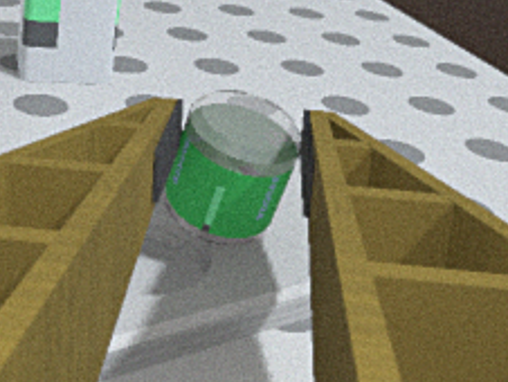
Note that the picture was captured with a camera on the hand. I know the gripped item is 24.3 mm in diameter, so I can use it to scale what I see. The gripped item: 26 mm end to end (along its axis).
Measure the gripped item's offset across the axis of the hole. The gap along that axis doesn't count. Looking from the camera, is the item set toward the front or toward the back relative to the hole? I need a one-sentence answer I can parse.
It is set toward the back.

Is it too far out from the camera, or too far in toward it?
Too far out from the camera, 16 mm.

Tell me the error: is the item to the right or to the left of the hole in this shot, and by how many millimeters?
To the right, 16 millimeters

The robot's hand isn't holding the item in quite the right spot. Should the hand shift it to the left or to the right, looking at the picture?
It should shift it to the left.

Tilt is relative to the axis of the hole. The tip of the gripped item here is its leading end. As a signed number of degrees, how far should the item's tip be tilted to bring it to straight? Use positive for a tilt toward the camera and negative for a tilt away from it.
+10°

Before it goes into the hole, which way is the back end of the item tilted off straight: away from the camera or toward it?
The back end is tilted 10° toward the camera.

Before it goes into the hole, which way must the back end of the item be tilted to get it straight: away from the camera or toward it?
The back end must be tilted 10° away from the camera.

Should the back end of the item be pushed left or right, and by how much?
Left, 8°
